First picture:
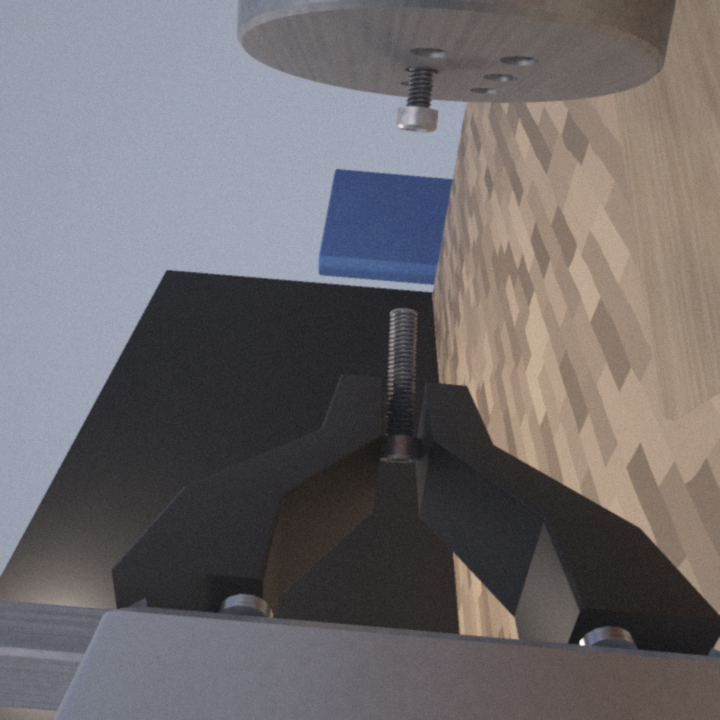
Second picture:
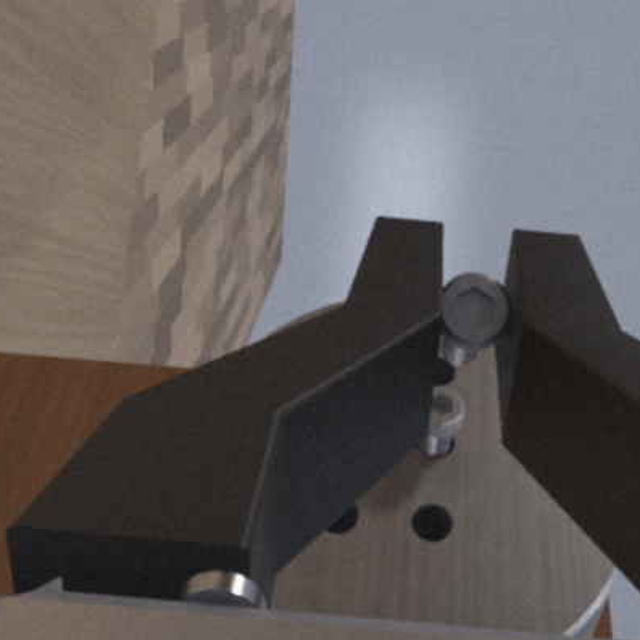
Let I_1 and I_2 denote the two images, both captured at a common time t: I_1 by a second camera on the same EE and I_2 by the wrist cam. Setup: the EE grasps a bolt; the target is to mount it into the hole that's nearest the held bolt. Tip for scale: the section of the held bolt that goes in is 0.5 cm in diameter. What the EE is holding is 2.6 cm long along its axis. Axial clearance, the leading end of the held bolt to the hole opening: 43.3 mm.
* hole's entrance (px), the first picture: (429, 52)
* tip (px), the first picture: (403, 312)
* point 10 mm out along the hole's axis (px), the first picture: (423, 117)
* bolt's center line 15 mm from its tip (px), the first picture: (401, 393)
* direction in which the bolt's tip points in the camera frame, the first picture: [0.05, -0.96, 0.28]
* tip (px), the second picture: (460, 346)
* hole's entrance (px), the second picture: (432, 522)
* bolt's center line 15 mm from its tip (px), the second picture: (467, 327)
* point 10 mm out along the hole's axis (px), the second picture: (437, 487)
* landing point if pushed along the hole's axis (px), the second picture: (431, 522)
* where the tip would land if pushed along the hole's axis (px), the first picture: (430, 52)
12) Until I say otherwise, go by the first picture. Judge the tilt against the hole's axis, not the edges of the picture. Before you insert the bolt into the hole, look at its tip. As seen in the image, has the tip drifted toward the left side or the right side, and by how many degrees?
The left side, 4 degrees
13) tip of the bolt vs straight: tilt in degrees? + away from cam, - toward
+31°
